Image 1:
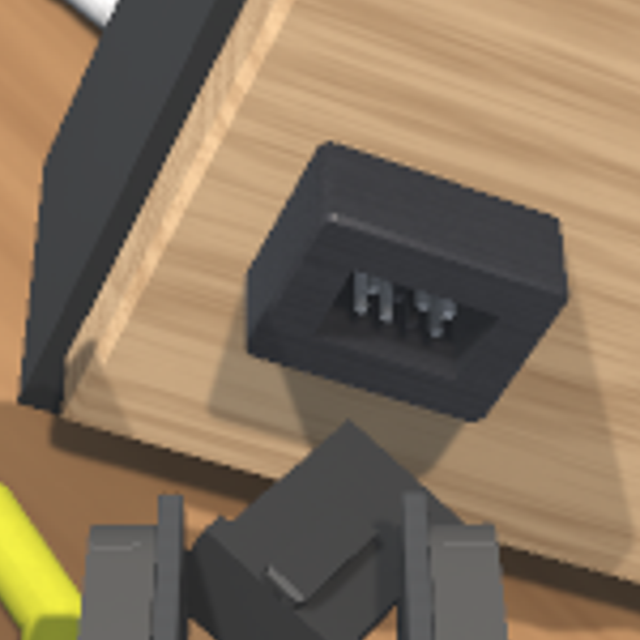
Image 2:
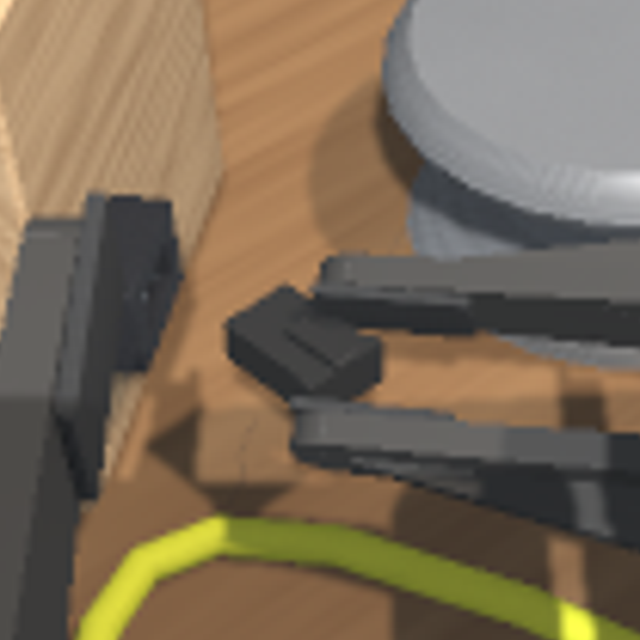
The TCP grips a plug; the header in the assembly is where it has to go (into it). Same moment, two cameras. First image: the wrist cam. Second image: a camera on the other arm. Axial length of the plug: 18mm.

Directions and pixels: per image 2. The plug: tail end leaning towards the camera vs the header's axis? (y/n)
Yes

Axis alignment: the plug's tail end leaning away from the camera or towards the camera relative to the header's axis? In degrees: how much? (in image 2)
Towards, 26°

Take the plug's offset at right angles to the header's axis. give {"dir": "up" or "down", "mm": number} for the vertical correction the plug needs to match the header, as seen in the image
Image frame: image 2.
{"dir": "up", "mm": 3.0}

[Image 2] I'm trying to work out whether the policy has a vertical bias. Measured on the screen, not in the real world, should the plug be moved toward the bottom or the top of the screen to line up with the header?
Top

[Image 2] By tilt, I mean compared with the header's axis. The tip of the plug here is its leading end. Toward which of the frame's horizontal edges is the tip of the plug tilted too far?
Toward the top edge

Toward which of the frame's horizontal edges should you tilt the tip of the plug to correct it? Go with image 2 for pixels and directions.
Toward the bottom edge

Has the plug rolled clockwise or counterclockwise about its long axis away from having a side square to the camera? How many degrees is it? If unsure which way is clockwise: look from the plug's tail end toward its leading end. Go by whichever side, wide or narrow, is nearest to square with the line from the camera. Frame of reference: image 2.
Hard to tell from this view: probably between 42° clockwise and 7° clockwise. A closer look or another angle would help.

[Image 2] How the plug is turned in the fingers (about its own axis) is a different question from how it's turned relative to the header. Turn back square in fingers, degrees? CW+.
-31°

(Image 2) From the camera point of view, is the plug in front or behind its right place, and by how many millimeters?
Behind, 3.8 mm

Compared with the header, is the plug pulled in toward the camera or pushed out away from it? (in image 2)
Pushed out
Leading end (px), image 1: (388, 497)
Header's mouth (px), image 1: (405, 326)
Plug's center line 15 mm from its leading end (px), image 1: (275, 604)
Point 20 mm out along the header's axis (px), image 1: (416, 538)
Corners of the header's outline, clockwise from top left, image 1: (352, 269), (500, 316), (456, 380), (312, 336)
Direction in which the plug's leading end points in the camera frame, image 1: [0.51, -0.45, 0.73]
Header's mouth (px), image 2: (159, 287)
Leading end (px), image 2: (254, 319)
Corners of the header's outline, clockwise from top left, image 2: (167, 237), (174, 276), (151, 336), (143, 298)
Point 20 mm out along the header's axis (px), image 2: (308, 301)
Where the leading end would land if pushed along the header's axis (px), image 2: (164, 310)
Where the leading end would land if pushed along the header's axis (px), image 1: (383, 372)

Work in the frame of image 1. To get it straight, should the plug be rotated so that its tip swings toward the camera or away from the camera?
Toward the camera

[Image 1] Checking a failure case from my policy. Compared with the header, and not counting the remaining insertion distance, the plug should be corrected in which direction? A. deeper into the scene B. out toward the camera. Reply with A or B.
B

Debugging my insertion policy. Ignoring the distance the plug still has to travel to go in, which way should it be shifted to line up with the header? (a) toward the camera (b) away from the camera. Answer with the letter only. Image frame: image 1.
a
